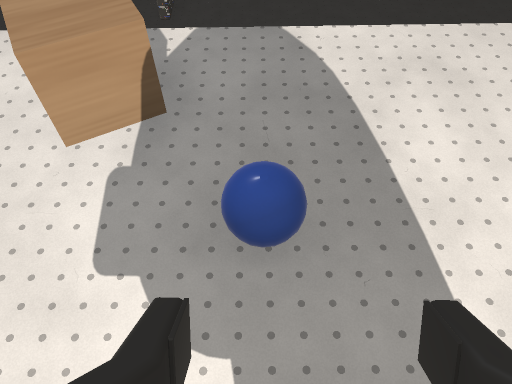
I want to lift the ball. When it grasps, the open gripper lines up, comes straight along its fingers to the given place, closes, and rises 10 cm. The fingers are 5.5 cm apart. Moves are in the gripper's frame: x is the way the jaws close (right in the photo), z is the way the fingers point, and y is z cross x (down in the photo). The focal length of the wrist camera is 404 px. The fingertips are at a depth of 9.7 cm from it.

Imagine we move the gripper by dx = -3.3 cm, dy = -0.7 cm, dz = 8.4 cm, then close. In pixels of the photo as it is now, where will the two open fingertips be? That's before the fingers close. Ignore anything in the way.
(148, 208) and (273, 209)

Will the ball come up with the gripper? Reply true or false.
false
